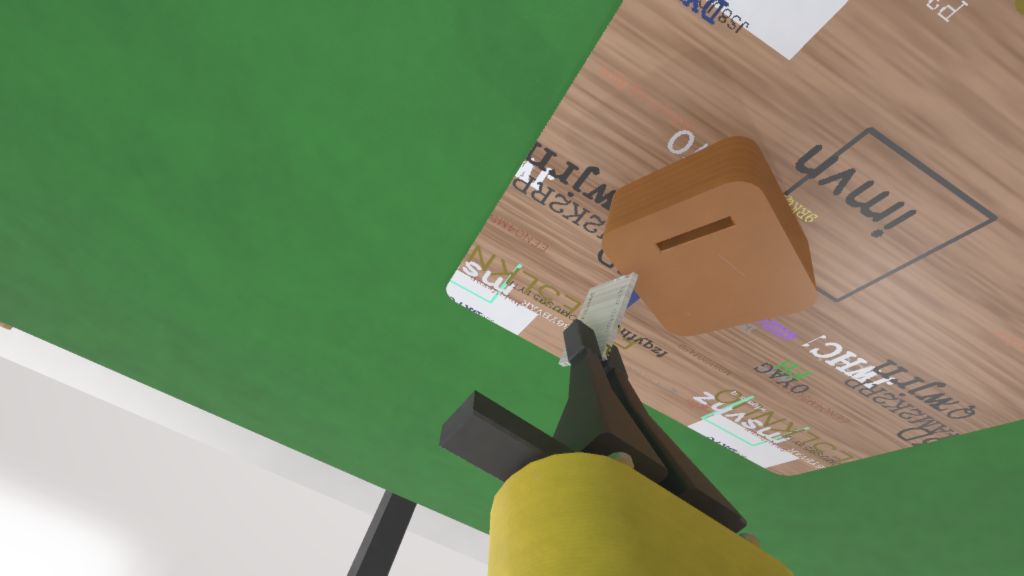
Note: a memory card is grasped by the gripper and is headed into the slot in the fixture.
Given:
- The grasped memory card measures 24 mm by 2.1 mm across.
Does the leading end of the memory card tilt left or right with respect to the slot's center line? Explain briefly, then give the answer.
Leading end at [612, 281]
10 mm back along its center line: [603, 305]
If it were straight, that would be at [608, 303]
The difference has a component of 5.1 px left
At about 3.01 px/mm, that's 5.1 / 3.01 = 1.7 mm
Its tail end leans asin(1.7 / 10) = 10° that way, so its leading end points right
Answer: Right
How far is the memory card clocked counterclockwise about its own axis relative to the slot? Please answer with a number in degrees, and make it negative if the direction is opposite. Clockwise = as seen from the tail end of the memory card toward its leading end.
14
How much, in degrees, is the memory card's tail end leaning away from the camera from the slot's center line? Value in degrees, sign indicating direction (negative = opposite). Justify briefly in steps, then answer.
Leading end at [612, 281]
10 mm back along its center line: [603, 305]
If it were straight, that would be at [608, 303]
The difference has a component of 4.0 px away from the camera
At about 1.96 px/mm, that's 4.0 / 1.96 = 2.0 mm
Its tail end leans asin(2.0 / 10) = 12° that way, so its leading end points toward the camera
Answer: 12
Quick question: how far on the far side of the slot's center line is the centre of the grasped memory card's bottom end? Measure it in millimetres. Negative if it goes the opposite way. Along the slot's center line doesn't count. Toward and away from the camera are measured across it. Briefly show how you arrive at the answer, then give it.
Leading end at [612, 281], slot at [693, 235]
Gap along the axis ≈ 15.4 mm
Pushed straight in, it lands at [618, 252]
Its miss has a component of 24.0 px away from the camera
Scale that way ≈ 2.14 px/mm
Offset = 24.0 / 2.14 = 11.2 mm
Answer: 11.2
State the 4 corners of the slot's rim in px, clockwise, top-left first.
[655, 244], [729, 217], [734, 226], [661, 252]
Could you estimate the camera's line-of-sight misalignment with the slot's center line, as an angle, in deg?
40
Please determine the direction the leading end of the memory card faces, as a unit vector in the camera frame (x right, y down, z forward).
[0.41, -0.81, 0.42]
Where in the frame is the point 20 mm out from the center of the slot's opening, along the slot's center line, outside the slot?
[691, 277]
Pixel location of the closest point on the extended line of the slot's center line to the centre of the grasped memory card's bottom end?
[691, 266]
